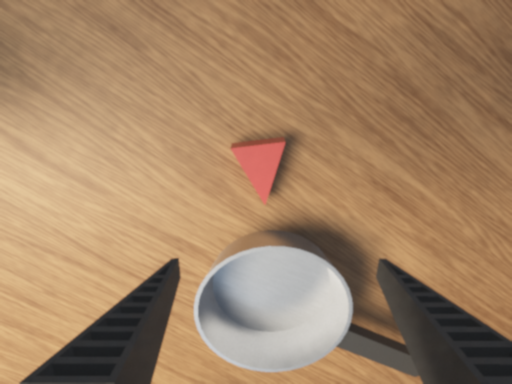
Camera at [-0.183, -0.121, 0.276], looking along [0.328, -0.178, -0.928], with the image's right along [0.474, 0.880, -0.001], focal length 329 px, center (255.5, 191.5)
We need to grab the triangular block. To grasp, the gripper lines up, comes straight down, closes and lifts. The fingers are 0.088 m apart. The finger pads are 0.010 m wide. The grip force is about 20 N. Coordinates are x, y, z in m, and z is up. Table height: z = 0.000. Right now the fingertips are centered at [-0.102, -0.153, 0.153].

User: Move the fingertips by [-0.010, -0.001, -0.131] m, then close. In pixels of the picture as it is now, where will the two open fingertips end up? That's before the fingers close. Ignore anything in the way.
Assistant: [206, 163] and [315, 163]

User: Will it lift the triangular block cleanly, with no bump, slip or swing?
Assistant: No

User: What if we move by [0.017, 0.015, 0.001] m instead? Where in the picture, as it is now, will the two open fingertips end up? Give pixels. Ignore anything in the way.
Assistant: [227, 282] and [422, 282]

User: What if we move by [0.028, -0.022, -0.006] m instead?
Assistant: [176, 319] and [350, 320]

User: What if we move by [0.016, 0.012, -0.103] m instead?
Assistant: [235, 196] and [353, 196]

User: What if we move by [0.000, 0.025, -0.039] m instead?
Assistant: [233, 207] and [395, 207]

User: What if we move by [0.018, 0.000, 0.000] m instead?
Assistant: [201, 296] and [390, 296]

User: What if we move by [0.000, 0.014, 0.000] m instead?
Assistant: [206, 255] and [407, 255]

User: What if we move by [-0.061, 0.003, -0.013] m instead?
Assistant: [112, 138] and [321, 138]
